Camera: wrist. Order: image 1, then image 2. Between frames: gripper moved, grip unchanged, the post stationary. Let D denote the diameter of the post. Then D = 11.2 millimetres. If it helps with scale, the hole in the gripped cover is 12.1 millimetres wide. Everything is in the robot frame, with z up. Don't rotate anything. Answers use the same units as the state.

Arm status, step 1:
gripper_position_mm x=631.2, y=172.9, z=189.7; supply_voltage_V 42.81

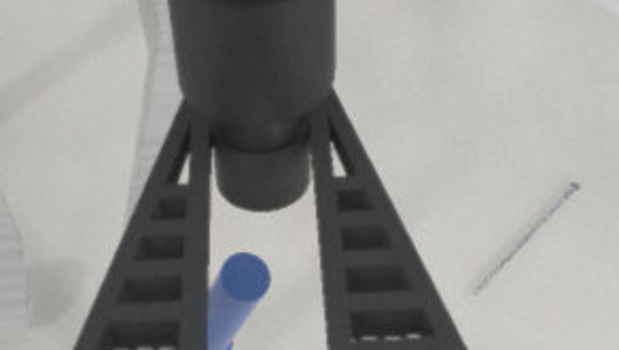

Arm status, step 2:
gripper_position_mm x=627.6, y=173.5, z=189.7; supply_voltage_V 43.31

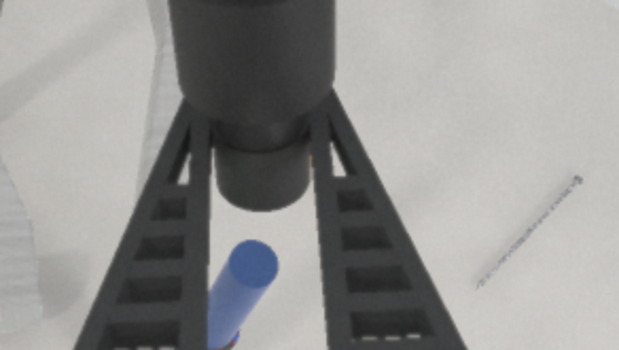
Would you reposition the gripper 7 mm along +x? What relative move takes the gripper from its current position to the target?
x=7.0, y=0.0, z=0.0

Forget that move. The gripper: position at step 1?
x=631.2, y=172.9, z=189.7

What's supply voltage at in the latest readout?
43.31 V
